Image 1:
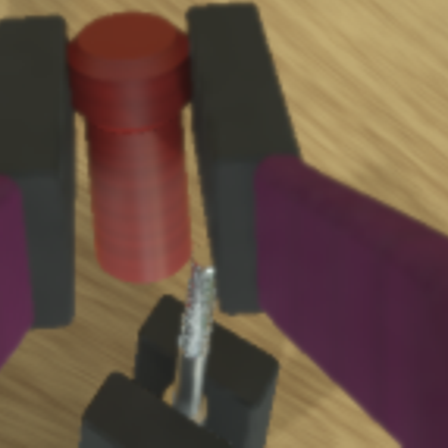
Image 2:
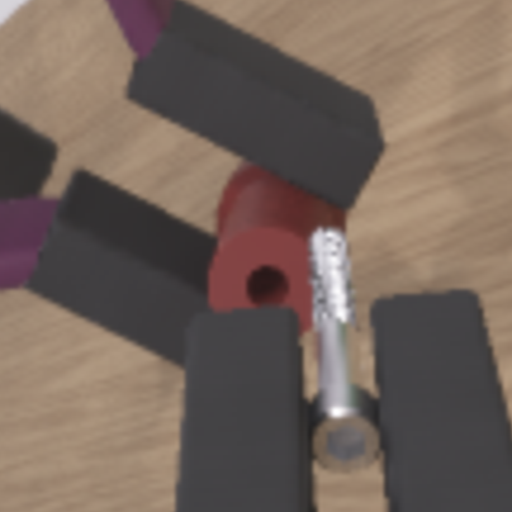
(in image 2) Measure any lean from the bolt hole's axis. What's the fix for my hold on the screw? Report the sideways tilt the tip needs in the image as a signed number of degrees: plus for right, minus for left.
6°

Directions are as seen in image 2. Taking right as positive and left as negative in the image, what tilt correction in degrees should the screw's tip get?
6°

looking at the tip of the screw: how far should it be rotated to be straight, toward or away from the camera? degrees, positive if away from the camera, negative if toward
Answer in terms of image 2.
+12°

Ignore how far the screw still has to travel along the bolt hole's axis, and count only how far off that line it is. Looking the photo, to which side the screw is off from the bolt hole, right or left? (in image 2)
Right

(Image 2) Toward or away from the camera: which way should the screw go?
Away from the camera

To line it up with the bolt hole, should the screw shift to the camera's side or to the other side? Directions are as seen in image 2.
the other side

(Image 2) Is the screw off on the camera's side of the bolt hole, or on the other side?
the camera's side
